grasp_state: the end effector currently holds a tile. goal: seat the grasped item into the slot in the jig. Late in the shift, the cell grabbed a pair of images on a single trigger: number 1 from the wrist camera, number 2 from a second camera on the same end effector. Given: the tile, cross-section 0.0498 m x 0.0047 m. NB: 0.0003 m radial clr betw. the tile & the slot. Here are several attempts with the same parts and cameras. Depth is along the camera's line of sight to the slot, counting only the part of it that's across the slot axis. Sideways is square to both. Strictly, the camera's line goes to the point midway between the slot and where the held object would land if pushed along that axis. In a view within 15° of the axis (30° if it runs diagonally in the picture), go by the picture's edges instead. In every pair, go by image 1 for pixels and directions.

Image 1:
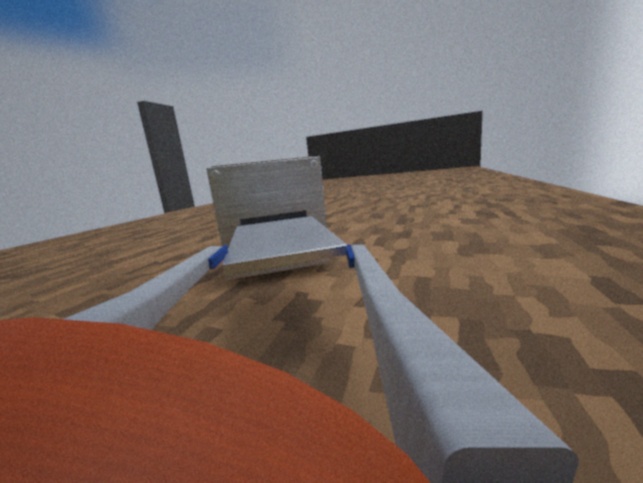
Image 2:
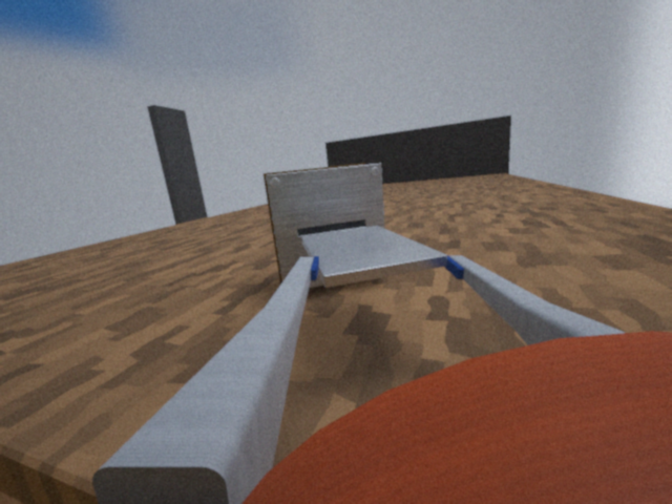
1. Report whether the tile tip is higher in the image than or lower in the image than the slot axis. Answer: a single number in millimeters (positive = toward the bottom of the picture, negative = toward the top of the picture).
0

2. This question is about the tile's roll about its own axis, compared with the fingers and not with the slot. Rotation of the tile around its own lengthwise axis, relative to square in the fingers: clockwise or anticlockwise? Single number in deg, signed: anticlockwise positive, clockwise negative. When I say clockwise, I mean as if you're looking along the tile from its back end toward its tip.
5

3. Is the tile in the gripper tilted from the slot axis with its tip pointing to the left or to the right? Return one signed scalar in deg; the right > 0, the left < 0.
0

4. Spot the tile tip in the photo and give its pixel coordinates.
x=275, y=224

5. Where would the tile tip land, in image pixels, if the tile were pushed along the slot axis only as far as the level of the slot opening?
x=273, y=218

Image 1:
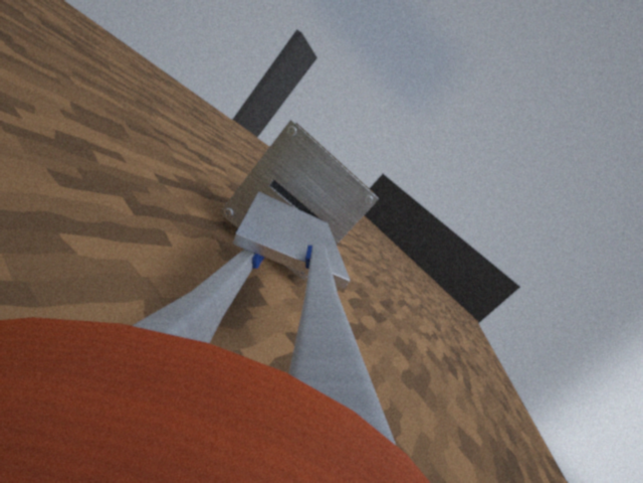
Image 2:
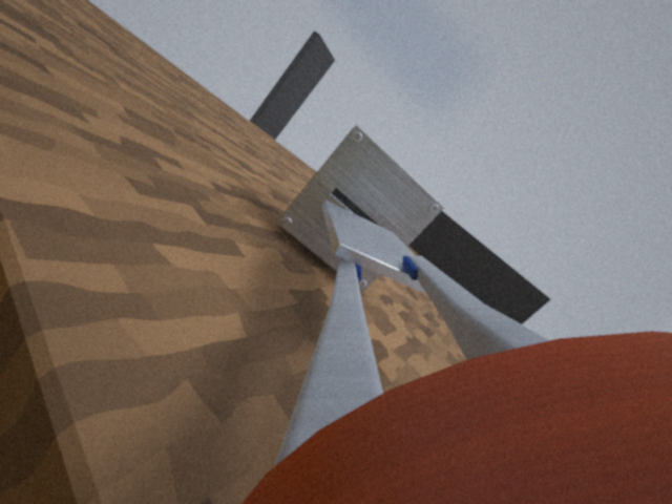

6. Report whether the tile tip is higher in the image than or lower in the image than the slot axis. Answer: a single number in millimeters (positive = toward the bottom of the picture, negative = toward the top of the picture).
1

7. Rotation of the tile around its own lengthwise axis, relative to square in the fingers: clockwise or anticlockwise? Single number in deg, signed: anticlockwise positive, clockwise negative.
-28

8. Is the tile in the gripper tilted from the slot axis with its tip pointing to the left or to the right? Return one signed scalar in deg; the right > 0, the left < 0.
-6

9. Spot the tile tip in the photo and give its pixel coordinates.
x=292, y=211

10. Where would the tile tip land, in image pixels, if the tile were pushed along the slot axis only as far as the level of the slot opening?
x=295, y=206

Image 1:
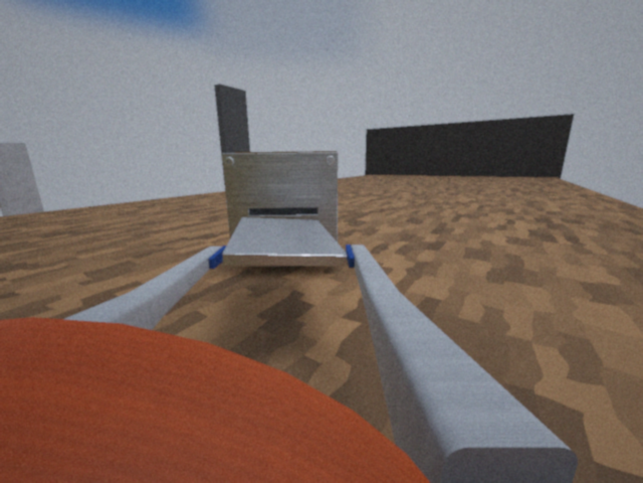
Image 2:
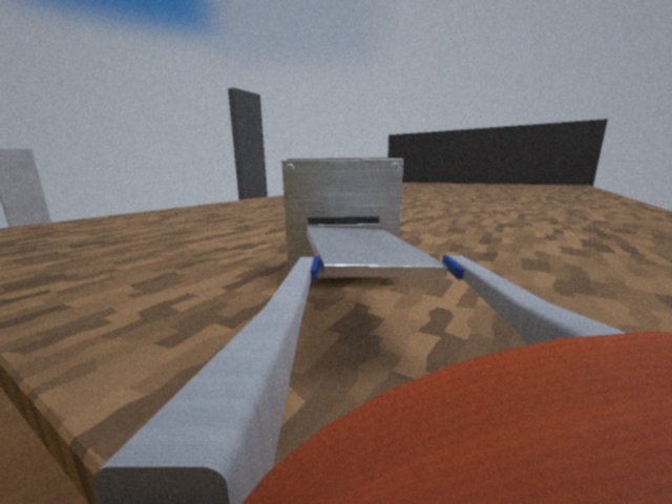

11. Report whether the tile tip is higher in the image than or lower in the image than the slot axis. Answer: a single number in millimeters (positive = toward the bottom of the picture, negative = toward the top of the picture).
4

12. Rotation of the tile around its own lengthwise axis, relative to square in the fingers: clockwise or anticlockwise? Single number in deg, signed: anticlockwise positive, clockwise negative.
-5

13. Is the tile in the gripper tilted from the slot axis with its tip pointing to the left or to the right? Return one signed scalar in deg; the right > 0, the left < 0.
-9

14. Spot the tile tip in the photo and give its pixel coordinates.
x=280, y=222

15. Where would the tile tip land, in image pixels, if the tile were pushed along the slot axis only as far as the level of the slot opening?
x=284, y=216

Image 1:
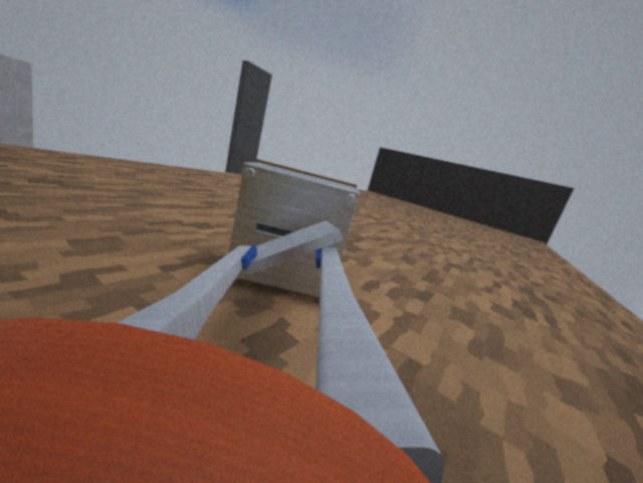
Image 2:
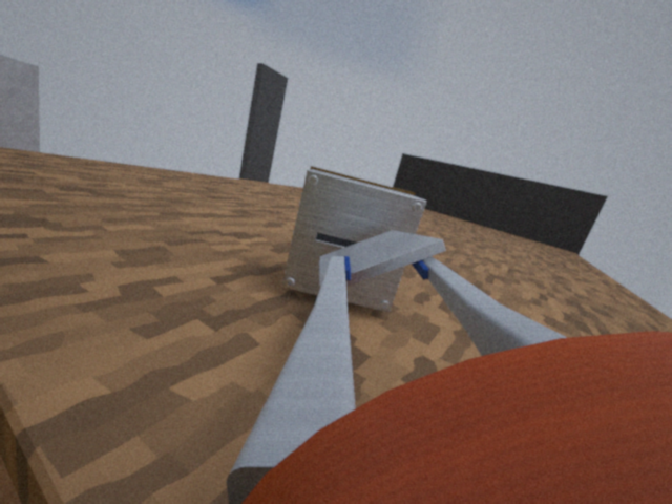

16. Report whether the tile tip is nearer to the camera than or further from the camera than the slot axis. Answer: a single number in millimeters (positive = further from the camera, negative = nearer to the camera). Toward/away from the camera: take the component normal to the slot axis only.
-3

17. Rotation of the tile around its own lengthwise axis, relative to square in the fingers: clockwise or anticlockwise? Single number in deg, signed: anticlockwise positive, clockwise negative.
19

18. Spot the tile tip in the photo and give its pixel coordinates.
x=292, y=236

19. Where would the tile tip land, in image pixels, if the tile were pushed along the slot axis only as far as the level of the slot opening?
x=294, y=232
